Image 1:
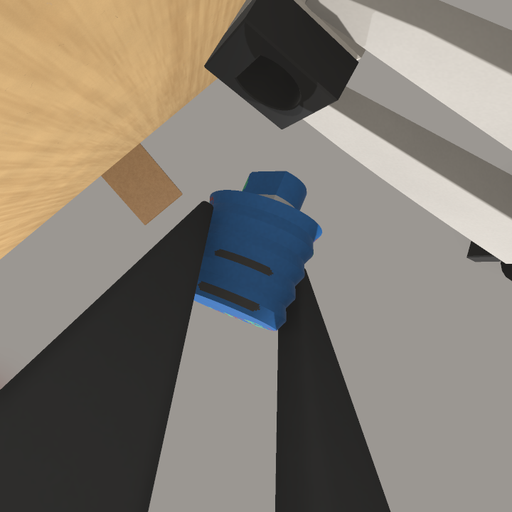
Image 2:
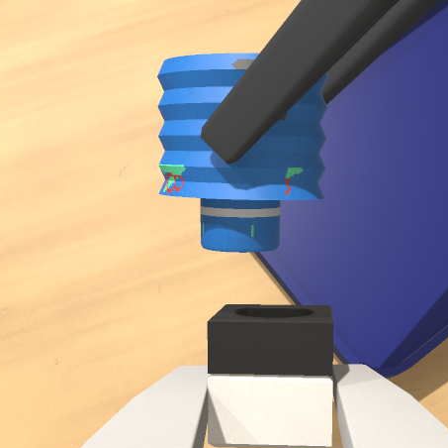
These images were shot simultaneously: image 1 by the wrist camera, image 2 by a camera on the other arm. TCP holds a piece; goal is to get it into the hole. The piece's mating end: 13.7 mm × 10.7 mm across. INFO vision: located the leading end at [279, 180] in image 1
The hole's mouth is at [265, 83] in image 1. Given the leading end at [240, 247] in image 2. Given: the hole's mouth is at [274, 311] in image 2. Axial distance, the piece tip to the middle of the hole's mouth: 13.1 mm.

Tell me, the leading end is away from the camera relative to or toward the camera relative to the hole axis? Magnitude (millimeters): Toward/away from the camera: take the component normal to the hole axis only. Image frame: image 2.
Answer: toward, 14.0 mm

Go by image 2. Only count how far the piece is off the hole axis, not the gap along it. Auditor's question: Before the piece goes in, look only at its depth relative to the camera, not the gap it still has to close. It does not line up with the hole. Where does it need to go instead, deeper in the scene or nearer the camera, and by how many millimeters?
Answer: Deeper in the scene, 14.0 mm

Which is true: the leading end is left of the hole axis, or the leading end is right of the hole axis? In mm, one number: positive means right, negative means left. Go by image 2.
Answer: -6.3

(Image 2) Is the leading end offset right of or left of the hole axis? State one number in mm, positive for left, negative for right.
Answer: 6.3

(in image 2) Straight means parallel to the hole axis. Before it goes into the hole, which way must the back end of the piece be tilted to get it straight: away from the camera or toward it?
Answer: The back end must be tilted 5° away from the camera.

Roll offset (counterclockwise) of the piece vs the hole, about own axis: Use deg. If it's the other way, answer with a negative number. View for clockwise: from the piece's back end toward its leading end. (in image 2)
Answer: -18
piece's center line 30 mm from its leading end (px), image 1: [223, 305]
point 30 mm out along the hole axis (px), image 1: [193, 205]
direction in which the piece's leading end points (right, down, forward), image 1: [0.39, -0.90, 0.20]
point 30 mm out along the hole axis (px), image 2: [275, 156]
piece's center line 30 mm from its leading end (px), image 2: [241, 66]
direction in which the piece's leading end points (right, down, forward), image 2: [-0.02, 0.98, 0.18]
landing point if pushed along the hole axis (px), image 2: [240, 322]
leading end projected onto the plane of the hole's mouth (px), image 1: [305, 132]
